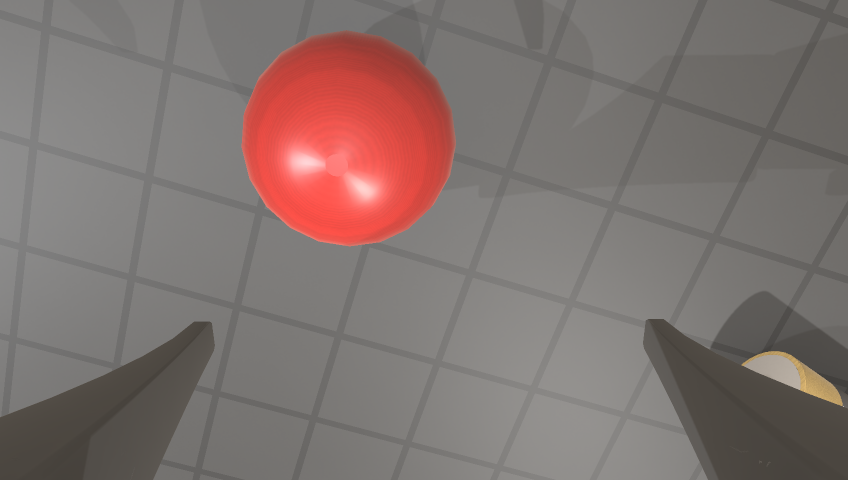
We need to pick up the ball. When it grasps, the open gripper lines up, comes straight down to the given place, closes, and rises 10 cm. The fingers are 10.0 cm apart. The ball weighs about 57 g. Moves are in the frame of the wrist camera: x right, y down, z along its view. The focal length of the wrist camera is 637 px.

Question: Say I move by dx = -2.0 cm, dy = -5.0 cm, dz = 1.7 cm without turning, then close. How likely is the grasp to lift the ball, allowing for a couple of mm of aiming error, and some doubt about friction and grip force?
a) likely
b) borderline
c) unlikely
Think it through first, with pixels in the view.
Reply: Open fingertips: [158, 133] and [544, 130]
Their height above the table: 3.5 cm
Way in: clear.
The fingers overlap it by 2.2 cm from their tips.
Width at the pads: 5.4 cm
Once gripped, the pads press on it about 15° from head-on.
Weight: about 57 g
Center of mass: [350, 140], 0.4 cm horizontally from the middle of where it's gripped
The pads can hold that.
Answer: a

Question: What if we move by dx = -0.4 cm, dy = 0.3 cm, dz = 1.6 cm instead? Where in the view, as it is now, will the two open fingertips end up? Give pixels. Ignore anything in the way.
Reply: [216, 336] and [606, 333]

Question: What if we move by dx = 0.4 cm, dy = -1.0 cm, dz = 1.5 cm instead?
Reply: [250, 286] and [641, 284]
